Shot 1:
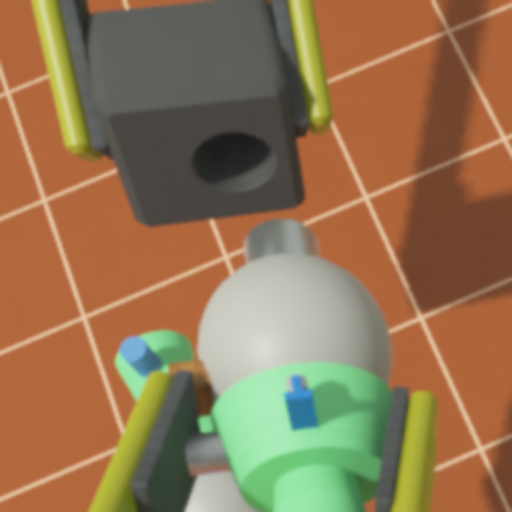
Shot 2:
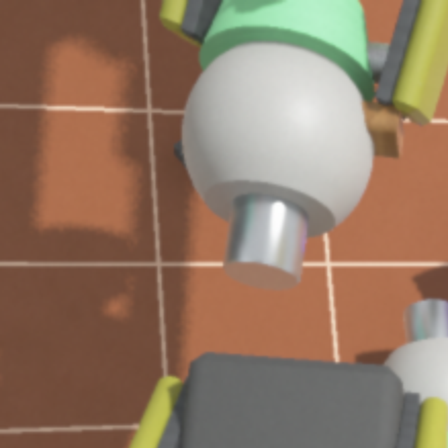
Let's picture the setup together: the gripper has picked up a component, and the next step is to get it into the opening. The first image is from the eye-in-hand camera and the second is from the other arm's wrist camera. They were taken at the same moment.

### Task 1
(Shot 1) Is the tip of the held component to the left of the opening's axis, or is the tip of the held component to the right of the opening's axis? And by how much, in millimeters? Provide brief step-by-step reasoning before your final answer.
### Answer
Tip at (280, 242), opening at (234, 162)
Gap along the axis ≈ 17.8 mm
Pushed straight in, it lands at (265, 159)
Its miss has a component of 31.0 px to the right
Scale that way ≈ 5.96 px/mm
Offset = 31.0 / 5.96 = 5.2 mm
Final answer: Right, 5.2 mm
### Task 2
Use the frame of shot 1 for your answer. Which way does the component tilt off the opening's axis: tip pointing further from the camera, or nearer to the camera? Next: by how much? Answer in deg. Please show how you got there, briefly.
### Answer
Tip at (280, 242)
50 mm back along its center line: (318, 506)
If it were straight, that would be at (330, 509)
The difference has a component of 4.1 px nearer to the camera
At about 2.92 px/mm, that's 4.1 / 2.92 = 1.4 mm
Its back end leans asin(1.4 / 50) = 2° that way, so its tip points further from the camera
Final answer: Further, 2°
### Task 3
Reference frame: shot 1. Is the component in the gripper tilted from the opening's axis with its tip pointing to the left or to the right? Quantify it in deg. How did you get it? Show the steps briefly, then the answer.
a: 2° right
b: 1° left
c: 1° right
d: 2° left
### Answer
Tip at (280, 242)
50 mm back along its center line: (318, 506)
If it were straight, that would be at (330, 509)
The difference has a component of 11.1 px to the left
At about 6.8 px/mm, that's 11.1 / 6.8 = 1.6 mm
Its back end leans asin(1.6 / 50) = 2° that way, so its tip points to the right
Final answer: a
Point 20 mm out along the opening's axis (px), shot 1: (250, 257)
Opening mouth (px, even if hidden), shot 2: (283, 386)
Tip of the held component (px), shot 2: (261, 276)
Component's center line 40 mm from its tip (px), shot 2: (293, 43)
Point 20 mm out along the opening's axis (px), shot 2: (295, 265)
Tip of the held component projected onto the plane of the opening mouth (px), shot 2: (249, 384)
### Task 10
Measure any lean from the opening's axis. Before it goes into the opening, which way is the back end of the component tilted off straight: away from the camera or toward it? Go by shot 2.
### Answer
The back end is tilted 2° toward the camera.
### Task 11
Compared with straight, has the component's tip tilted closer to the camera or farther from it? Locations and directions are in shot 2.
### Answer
Farther from the camera.
